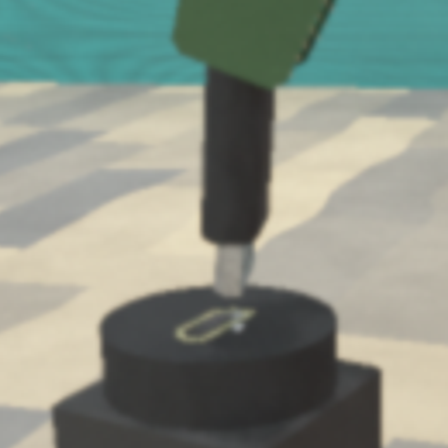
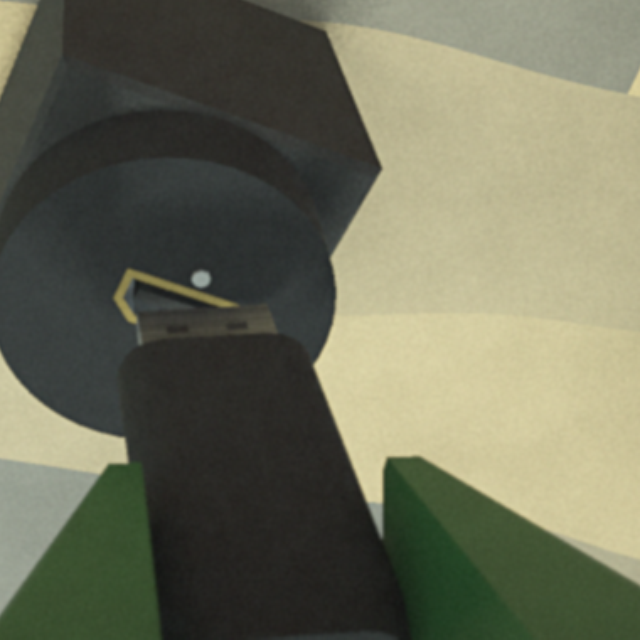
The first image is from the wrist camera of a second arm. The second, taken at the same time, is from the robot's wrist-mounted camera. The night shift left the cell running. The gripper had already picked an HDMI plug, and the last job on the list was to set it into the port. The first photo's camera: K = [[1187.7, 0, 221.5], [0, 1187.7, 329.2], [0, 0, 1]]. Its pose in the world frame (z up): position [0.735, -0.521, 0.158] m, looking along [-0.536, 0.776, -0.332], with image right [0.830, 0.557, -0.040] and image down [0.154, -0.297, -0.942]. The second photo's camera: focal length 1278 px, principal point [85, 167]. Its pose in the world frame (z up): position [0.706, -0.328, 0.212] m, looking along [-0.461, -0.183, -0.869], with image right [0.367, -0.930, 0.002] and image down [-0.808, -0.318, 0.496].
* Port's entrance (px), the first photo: [211, 324]
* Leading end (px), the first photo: [233, 281]
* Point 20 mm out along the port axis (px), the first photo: [206, 205]
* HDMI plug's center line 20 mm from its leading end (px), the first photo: [238, 159]
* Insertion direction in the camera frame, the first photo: [0.04, 0.94, 0.33]
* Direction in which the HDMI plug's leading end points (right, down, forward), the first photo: [-0.04, 0.92, 0.40]
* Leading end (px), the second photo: [201, 324]
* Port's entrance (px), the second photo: [182, 312]
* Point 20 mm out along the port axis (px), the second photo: [195, 430]
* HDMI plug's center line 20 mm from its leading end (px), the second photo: [231, 437]
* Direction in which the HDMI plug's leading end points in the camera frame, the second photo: [-0.06, -0.42, 0.91]
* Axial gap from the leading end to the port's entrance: 7.9 mm
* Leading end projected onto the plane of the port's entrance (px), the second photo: [196, 282]
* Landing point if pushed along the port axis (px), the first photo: [234, 327]

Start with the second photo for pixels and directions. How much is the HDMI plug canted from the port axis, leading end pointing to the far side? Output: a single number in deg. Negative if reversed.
4.7

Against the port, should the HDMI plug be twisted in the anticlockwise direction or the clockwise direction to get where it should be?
clockwise

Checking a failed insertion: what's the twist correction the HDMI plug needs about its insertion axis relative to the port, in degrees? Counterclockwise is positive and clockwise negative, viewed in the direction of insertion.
-23.3°

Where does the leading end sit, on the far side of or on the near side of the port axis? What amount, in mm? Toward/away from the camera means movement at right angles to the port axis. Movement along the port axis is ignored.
3.9 mm to the near side

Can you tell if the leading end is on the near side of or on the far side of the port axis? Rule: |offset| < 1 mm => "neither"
Near side

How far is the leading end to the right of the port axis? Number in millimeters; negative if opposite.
1.9

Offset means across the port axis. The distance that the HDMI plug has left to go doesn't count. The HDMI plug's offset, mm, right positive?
1.9 mm

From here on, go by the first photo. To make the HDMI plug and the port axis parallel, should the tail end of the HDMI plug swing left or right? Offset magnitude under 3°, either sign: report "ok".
Left

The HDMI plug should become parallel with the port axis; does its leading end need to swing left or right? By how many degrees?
4.3° right
